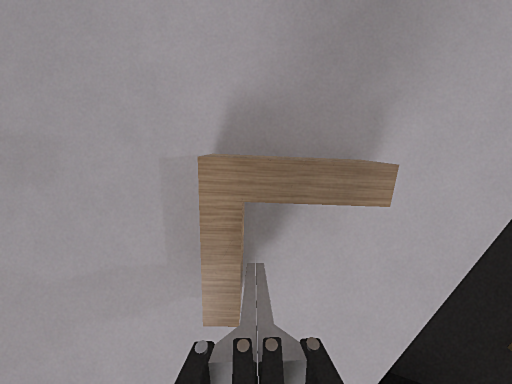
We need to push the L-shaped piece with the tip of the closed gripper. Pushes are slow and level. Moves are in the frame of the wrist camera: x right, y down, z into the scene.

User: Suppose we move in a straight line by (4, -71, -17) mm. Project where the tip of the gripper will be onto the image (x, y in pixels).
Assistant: (263, 160)

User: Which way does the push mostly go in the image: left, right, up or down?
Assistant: up

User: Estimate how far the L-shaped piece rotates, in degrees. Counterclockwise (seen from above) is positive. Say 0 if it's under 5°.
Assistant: 0
